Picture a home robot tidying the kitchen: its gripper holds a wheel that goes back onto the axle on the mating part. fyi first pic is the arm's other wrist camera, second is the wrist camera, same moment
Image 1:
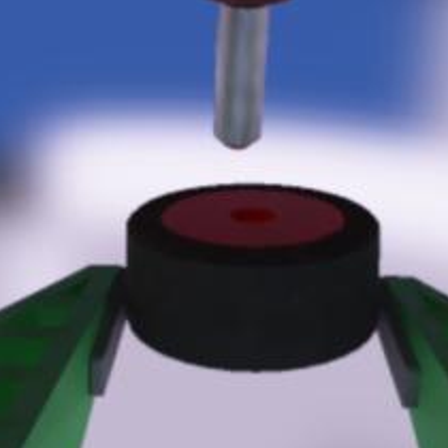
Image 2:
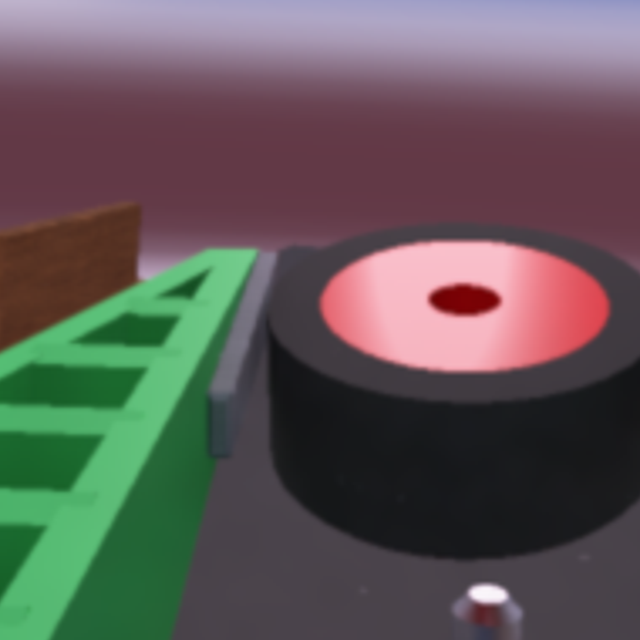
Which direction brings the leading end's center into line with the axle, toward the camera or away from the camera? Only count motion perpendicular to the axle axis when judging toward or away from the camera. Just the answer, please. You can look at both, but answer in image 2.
toward
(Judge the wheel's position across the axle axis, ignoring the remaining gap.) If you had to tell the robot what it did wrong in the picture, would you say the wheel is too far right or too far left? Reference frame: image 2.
I'd say it's too far left.
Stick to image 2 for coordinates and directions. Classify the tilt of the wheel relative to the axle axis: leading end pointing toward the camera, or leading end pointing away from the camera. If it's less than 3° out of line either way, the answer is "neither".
away
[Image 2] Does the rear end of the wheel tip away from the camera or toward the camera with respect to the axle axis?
toward
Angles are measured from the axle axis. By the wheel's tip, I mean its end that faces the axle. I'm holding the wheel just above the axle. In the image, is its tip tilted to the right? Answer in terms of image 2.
Yes
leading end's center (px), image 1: (252, 215)
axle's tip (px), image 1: (236, 144)
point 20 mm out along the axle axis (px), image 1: (230, 268)
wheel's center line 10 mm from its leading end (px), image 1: (252, 282)
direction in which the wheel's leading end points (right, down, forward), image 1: [0.00, -0.99, -0.16]
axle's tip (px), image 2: (488, 594)
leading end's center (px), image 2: (463, 443)
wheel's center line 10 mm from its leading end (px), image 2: (464, 345)
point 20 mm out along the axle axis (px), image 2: (498, 372)
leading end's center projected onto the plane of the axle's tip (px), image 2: (456, 580)
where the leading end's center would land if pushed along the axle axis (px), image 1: (258, 136)
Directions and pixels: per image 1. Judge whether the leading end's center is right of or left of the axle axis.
right
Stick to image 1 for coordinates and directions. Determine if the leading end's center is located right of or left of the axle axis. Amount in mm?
right, 2.8 mm
